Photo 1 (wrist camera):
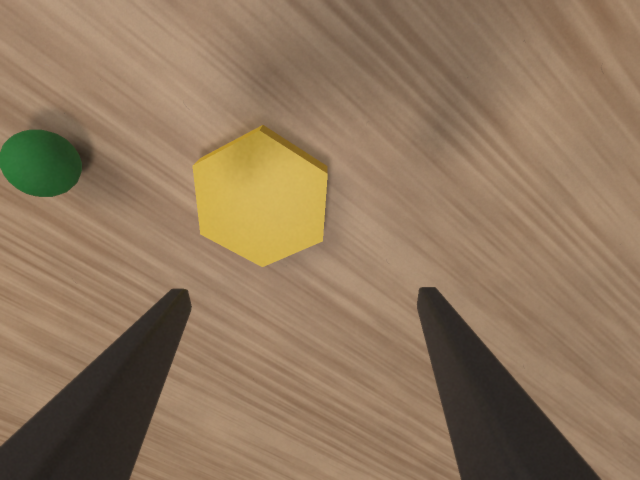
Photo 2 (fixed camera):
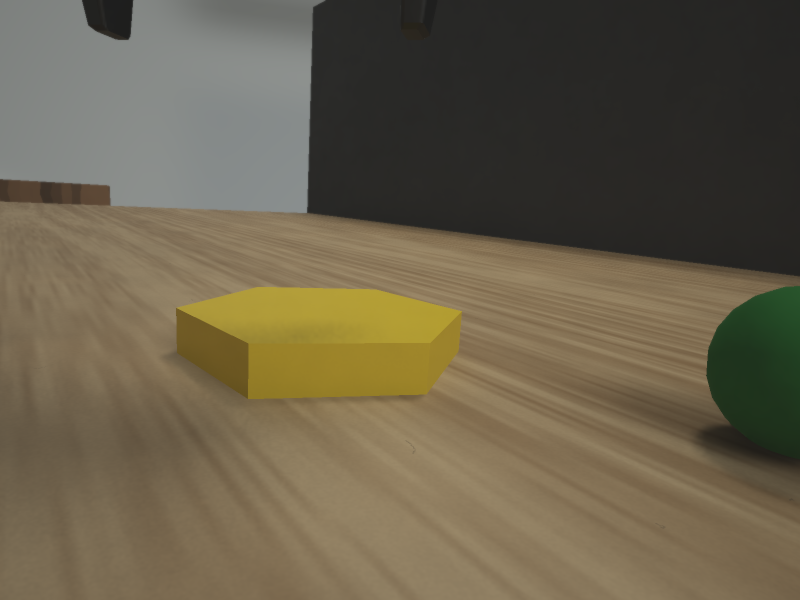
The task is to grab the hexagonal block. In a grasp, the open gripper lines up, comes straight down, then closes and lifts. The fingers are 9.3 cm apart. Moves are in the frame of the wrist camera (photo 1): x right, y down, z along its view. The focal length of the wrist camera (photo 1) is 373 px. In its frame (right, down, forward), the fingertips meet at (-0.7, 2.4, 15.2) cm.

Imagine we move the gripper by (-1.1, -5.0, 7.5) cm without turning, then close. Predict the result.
A finger hits the hexagonal block on the way in.

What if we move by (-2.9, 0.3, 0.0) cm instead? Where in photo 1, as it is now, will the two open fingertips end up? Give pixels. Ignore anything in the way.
(118, 307) and (345, 305)

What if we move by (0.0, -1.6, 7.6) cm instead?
(232, 252) and (385, 251)

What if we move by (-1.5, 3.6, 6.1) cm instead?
(201, 344) and (363, 343)

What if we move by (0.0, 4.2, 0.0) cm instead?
(190, 400) and (417, 400)

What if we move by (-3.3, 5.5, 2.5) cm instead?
(140, 404) and (334, 404)

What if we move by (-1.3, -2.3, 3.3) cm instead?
(188, 241) and (374, 240)

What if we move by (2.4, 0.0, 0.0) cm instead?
(248, 297) and (476, 296)
